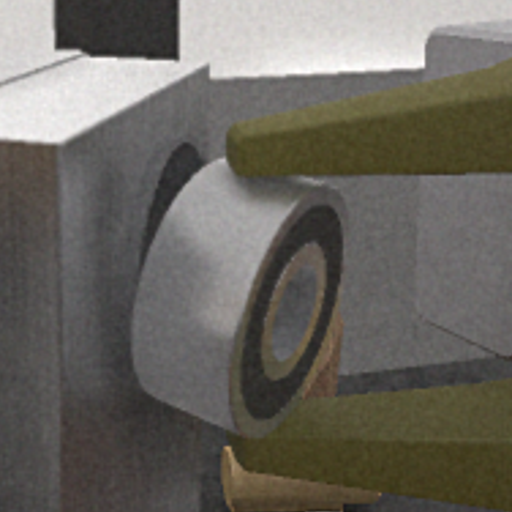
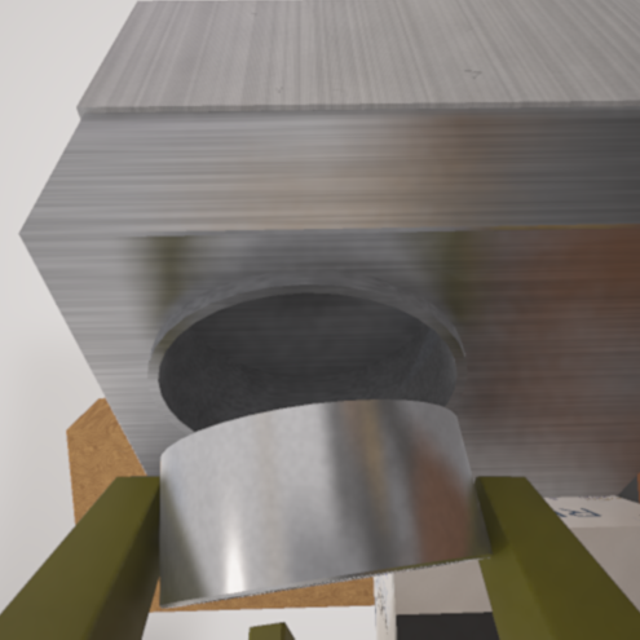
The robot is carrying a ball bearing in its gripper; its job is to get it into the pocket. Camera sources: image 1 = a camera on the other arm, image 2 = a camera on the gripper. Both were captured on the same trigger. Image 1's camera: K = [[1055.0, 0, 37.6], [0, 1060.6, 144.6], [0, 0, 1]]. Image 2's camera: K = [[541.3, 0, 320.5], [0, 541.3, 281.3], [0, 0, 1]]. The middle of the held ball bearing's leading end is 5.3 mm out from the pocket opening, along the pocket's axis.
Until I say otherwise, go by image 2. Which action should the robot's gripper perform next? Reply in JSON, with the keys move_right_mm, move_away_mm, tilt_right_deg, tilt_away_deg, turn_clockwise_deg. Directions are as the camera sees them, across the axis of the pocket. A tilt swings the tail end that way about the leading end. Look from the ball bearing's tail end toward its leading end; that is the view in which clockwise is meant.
{"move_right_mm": -0.3, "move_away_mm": -5.1, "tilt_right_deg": -6, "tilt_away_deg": -14, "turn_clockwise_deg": 0}
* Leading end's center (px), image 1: (201, 279)
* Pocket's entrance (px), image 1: (177, 262)
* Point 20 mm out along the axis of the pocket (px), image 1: (303, 278)
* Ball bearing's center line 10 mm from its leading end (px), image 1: (259, 299)
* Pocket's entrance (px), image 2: (308, 392)
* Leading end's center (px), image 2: (312, 447)
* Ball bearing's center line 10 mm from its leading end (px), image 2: (322, 529)
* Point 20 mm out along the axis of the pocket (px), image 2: (310, 553)
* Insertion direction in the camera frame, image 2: [-0.03, -0.72, 0.69]
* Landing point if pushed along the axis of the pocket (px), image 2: (311, 412)
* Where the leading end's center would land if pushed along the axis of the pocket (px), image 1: (168, 274)
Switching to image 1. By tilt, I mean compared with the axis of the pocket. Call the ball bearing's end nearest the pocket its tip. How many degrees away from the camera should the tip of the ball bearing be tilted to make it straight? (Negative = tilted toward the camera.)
-11°
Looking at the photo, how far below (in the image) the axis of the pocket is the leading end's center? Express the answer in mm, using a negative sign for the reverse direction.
2.1
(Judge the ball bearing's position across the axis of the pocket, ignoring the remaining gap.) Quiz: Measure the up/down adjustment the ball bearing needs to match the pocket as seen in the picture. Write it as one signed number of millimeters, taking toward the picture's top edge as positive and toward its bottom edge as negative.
+2.1 mm
